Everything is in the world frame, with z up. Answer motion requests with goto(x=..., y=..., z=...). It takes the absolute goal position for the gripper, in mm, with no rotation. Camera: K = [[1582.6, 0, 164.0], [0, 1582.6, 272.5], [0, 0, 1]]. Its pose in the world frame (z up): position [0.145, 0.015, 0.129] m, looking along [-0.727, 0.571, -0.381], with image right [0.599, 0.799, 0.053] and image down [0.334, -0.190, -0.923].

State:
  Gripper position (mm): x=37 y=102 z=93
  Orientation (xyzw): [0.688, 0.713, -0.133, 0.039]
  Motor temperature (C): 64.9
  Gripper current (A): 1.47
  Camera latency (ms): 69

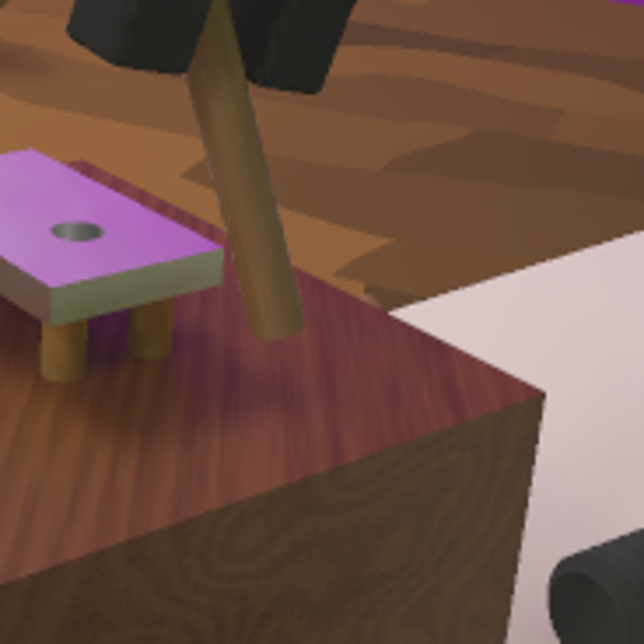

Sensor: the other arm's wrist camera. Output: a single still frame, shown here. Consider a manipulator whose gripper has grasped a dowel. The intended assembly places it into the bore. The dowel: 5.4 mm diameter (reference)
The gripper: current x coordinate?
37 mm
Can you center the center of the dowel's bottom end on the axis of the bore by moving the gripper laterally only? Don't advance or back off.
goto(x=2, y=102, z=93)
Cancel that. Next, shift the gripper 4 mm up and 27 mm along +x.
goto(x=64, y=102, z=97)
